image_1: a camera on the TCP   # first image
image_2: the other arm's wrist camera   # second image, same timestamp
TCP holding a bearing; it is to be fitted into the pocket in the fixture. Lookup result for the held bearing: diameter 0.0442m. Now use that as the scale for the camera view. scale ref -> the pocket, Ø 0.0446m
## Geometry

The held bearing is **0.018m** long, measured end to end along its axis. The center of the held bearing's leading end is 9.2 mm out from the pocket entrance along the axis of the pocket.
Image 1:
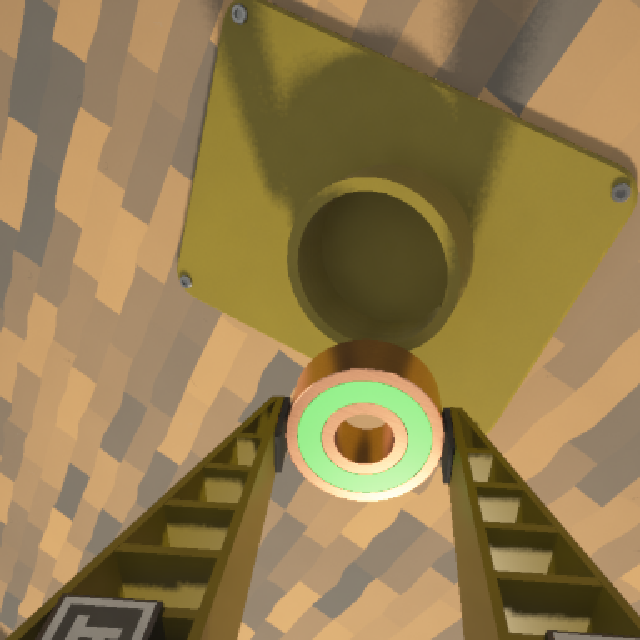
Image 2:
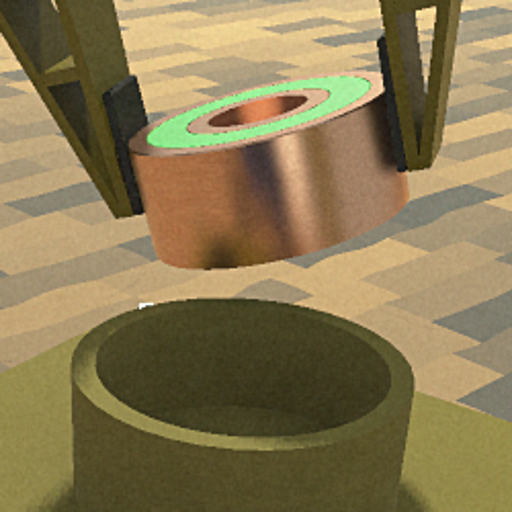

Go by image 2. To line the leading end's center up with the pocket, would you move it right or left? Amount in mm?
4.2 mm left
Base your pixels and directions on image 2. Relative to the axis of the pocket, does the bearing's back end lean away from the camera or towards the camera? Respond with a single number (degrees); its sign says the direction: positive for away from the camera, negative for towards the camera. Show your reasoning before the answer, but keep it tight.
If it were straight, the bearing would be seen about 71° from end-on
It's seen about 75° from end-on
Its back end leans 75 - 71 = 4° away from the camera, so its leading end points towards the camera
Answer: +4
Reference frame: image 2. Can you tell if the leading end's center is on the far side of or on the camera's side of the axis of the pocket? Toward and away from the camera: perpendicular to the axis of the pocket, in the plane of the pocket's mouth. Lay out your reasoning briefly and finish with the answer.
Image 2: leading end at (280, 220), pocket at (243, 365)
Image 1: leading end at (366, 405), pocket at (369, 272)
Let g be the gap along the axis, d the offset away from image 2's camera, and s the offset to the right in image 2
s ≈ 4.2 mm
In image 2 it looks 24.6 mm out along the axis: 0.9 g + 0.43 d - 0.01 s = 24.6
In image 1 it looks 27.8 mm across the axis (down is positive): 0.79 d - 0.61 s = 27.8
Solving: g = 9.0 mm, d = 38.4 mm
Answer: far side
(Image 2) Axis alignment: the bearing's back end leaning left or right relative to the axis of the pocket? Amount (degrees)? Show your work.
Leading end at (280, 220)
10 mm back along its center line: (268, 161)
If it were straight, that would be at (285, 160)
The difference has a component of 17.1 px left
At about 6.02 px/mm, that's 17.1 / 6.02 = 2.8 mm
Its back end leans asin(2.8 / 10) = 16° that way, so its leading end points right
Answer: 16 degrees left
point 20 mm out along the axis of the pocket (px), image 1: (345, 296)
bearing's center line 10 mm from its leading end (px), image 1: (365, 424)
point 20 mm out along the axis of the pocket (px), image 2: (252, 234)
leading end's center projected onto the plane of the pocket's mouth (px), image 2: (276, 272)
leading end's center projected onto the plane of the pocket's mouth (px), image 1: (376, 391)
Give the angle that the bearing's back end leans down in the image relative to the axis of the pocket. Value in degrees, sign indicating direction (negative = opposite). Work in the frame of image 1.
0
